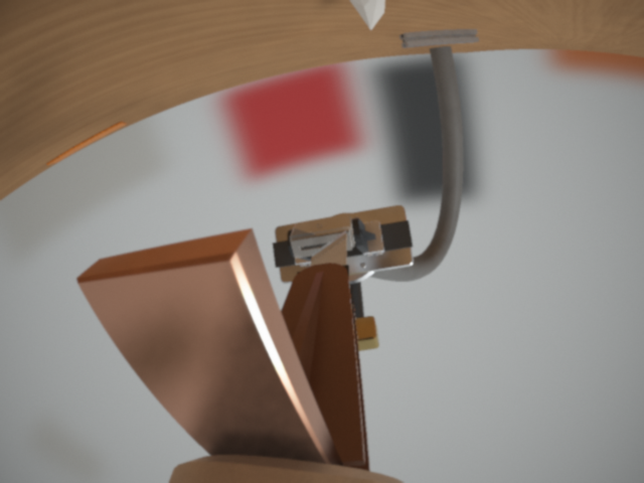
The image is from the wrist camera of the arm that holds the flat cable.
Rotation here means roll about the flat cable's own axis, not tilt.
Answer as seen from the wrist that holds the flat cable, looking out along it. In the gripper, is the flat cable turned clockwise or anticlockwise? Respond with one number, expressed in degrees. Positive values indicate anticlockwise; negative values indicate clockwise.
28
